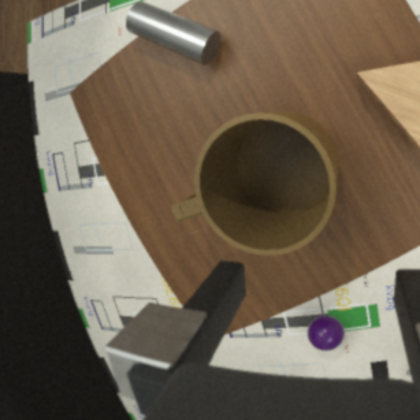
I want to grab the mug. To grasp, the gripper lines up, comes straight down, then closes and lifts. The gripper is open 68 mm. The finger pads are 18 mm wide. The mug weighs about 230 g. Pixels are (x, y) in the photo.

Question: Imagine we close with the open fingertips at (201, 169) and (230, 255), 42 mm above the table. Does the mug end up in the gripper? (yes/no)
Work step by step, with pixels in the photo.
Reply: Way in: clear.
The fingers overlap it by 31 mm from their tips.
Width at the pads: 16 mm
Once gripped, the pads press on it head-on.
Weight: about 230 g
Center of mass: (270, 175), 51 mm horizontally from the middle of where it's gripped
The pads can hold that.
Answer: yes
